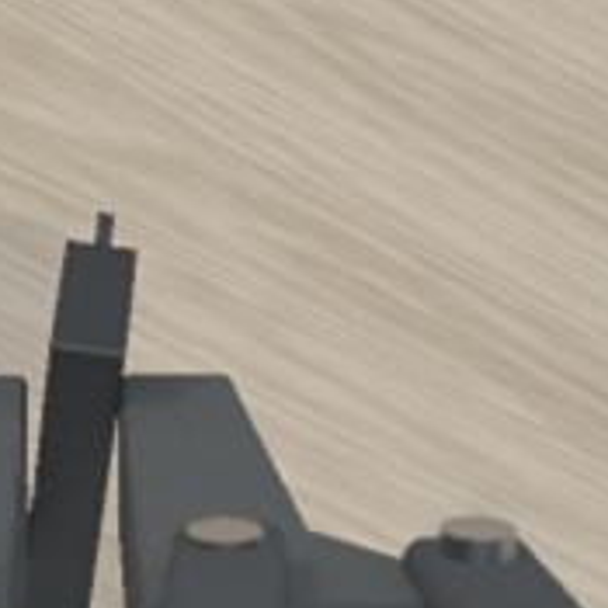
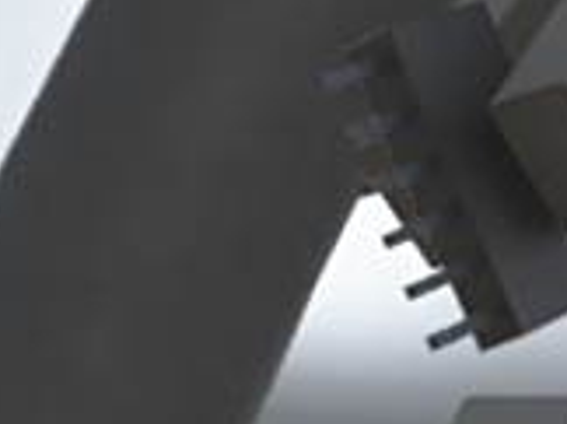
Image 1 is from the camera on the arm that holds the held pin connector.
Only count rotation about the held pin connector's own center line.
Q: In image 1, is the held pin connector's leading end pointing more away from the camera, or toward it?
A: Away
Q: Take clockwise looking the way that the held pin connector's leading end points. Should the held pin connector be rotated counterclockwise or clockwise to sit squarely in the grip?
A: Counterclockwise
